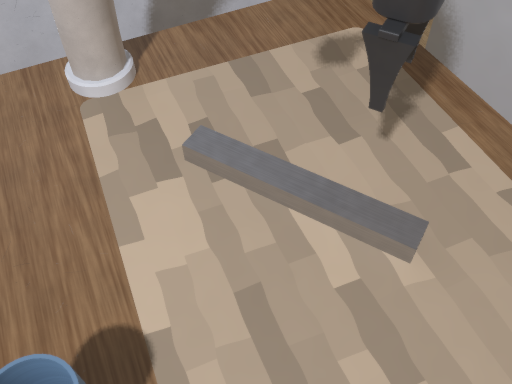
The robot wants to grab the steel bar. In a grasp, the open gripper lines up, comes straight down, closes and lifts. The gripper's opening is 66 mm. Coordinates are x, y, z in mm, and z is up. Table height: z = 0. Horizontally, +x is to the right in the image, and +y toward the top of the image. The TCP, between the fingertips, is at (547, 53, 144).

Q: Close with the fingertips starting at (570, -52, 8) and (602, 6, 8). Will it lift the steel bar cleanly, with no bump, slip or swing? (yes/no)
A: no
